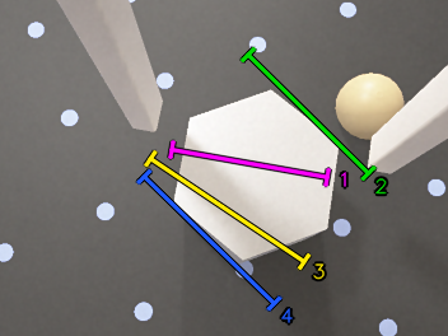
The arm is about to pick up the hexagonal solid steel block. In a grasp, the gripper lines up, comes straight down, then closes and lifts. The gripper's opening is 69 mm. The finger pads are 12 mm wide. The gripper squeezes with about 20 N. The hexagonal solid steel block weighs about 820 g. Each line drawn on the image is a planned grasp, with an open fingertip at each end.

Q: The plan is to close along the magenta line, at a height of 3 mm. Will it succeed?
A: Yes.
